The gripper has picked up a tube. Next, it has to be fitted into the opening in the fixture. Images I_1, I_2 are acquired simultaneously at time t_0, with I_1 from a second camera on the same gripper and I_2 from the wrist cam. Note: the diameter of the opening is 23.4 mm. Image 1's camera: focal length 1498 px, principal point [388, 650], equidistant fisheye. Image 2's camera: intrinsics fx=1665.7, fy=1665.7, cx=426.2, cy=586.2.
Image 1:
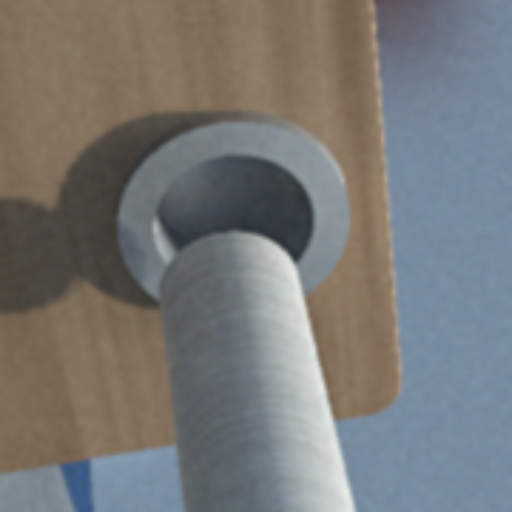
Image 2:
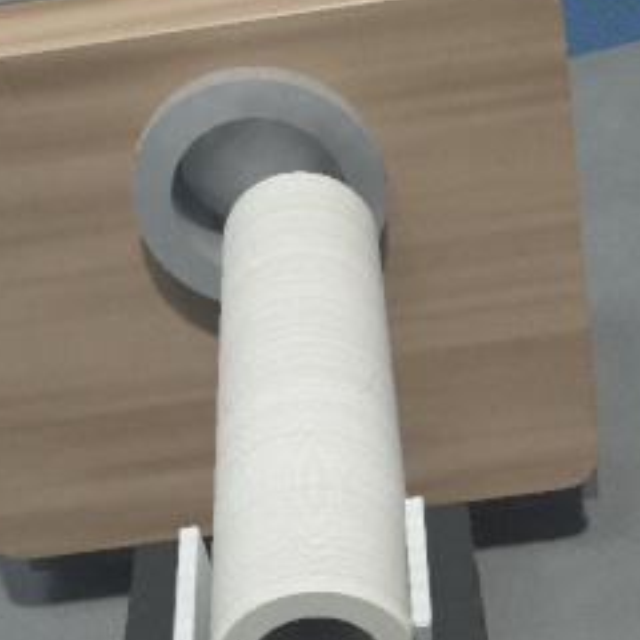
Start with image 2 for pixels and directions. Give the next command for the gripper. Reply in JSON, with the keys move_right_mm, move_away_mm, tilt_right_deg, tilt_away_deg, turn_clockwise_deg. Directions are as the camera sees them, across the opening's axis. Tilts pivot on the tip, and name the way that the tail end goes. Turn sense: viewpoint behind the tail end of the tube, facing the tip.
{"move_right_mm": -5.6, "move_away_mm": -0.9, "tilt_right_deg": -2, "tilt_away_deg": 2, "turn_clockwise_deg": 0}
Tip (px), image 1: [228, 291]
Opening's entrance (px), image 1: [234, 225]
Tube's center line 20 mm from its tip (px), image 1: [243, 376]
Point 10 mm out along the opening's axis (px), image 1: [239, 261]
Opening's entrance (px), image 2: [259, 199]
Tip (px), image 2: [301, 243]
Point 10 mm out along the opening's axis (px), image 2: [257, 238]
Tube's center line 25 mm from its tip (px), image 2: [304, 347]
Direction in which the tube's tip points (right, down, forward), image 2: [-0.08, -0.65, 0.76]
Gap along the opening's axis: 9.2 mm
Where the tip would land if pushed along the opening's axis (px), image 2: [301, 208]
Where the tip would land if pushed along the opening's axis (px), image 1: [224, 257]
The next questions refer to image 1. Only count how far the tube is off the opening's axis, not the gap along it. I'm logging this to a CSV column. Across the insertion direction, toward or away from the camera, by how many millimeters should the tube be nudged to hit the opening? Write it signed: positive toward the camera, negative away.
5.3
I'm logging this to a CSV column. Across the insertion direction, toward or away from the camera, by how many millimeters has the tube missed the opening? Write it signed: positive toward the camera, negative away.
-5.3
